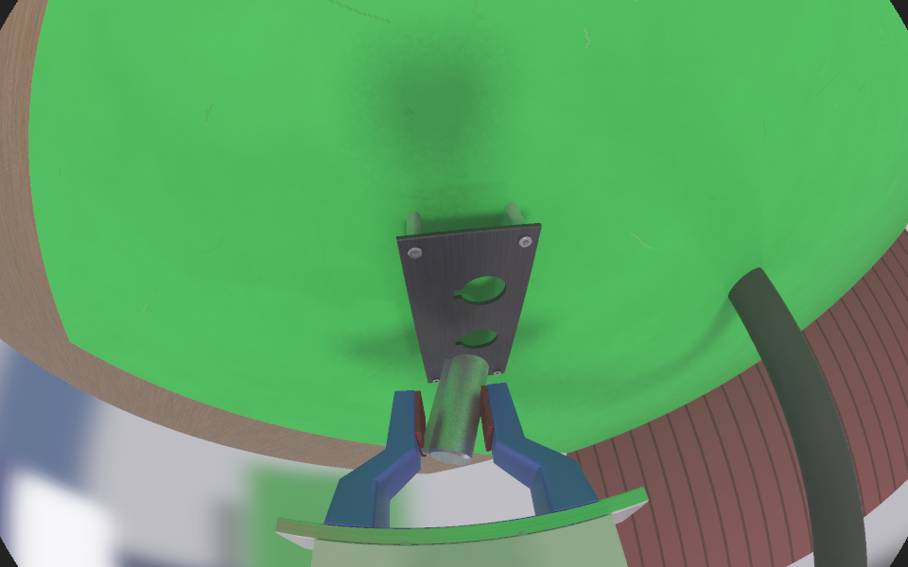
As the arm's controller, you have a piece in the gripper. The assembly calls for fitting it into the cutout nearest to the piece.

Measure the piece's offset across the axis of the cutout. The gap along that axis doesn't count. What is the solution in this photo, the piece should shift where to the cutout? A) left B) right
B
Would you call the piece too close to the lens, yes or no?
Yes
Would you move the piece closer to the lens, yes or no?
No
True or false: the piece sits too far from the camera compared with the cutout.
False
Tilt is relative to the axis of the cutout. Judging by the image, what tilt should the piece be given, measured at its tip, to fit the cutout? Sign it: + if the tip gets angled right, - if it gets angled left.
-18°
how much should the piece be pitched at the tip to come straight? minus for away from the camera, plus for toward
+11°
